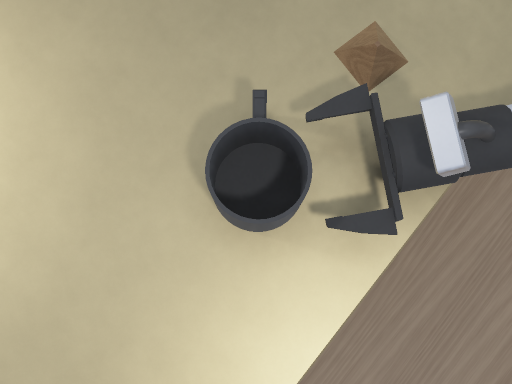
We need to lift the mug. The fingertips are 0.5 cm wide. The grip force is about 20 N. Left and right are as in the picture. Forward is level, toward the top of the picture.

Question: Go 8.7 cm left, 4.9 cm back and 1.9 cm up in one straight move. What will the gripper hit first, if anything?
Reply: The mug
